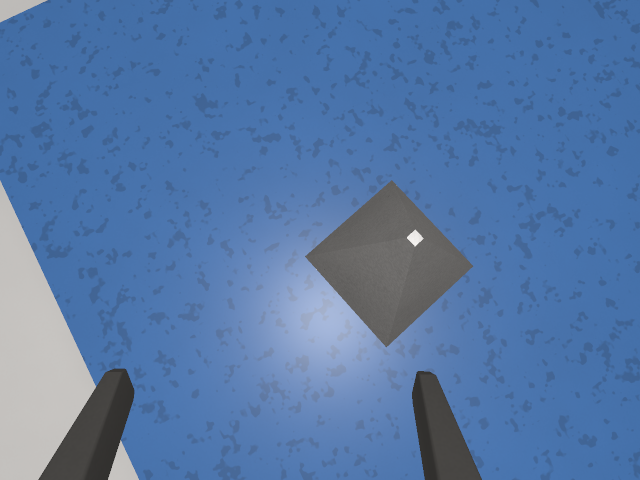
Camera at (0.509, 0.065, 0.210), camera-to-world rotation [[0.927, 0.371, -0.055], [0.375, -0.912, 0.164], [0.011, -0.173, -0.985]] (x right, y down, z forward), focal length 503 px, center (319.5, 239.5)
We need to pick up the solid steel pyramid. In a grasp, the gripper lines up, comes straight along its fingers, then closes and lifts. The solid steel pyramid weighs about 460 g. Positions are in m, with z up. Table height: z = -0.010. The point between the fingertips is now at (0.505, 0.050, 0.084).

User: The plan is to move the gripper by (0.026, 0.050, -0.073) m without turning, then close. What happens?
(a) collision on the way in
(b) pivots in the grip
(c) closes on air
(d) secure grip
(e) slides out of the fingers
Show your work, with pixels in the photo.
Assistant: Open fingertips: (309, 267) and (481, 269)
Their height above the table: 0.020 m
Way in: clear.
The fingers overlap it by 0.018 m from their tips.
They meet a corner or a slope.
That's too steep for friction to hold.
Answer: e
